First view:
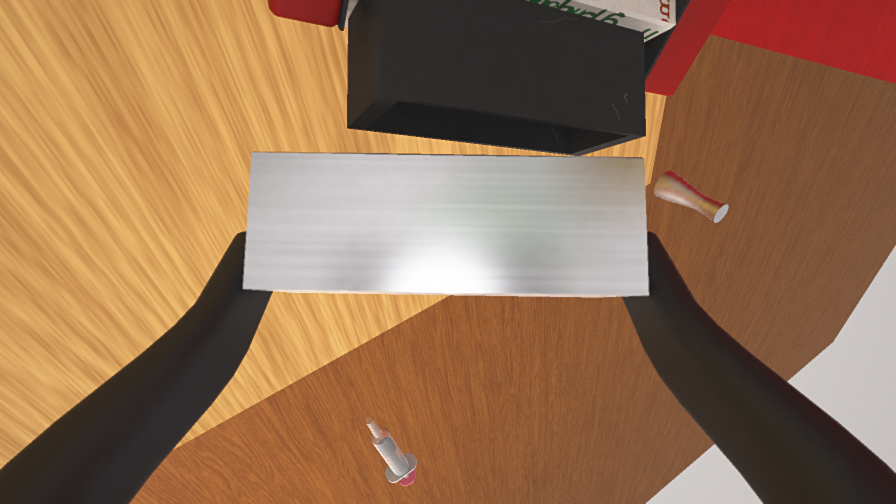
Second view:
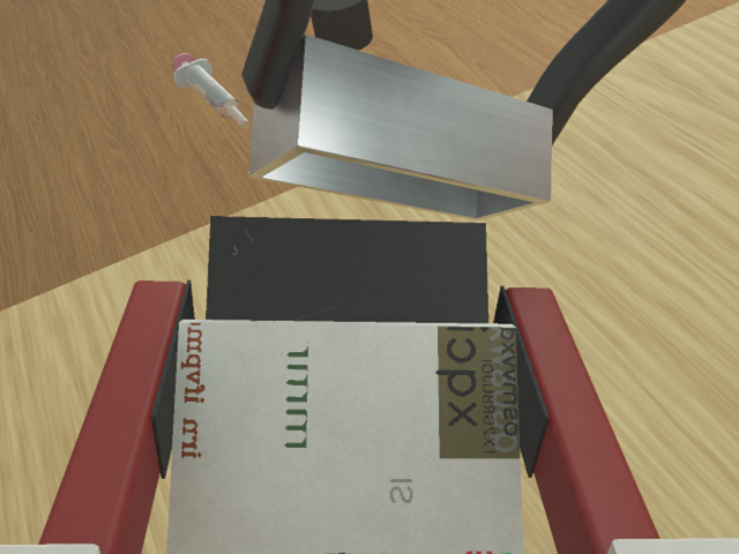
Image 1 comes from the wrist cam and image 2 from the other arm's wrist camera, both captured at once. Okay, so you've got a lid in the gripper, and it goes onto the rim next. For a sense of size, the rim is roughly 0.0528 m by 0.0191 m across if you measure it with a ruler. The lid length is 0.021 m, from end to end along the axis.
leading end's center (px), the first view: (447, 174)
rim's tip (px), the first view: (500, 132)
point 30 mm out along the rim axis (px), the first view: (501, 294)
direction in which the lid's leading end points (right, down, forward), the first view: [0.02, -0.99, 0.12]
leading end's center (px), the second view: (403, 190)
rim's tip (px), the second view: (347, 231)
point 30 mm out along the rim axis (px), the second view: (349, 95)
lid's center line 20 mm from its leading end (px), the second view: (407, 98)
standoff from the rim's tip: 8.9 mm
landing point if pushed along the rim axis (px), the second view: (403, 232)
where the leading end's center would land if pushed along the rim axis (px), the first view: (447, 123)
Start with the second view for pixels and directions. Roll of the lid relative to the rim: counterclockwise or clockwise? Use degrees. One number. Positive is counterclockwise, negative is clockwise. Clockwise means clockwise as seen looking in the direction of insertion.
+25
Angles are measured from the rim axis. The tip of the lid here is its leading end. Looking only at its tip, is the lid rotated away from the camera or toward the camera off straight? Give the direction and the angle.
Away from the camera, 3°
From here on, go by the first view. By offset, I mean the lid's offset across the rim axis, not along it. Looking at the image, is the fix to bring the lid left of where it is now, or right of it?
The fix is to bring it right.
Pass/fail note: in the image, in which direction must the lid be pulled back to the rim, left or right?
Right
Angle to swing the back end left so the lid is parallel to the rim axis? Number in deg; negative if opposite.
-1
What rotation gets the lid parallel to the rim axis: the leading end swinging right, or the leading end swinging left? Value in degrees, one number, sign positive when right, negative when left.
-1
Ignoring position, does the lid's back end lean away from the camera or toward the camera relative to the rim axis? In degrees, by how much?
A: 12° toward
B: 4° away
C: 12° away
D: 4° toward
D
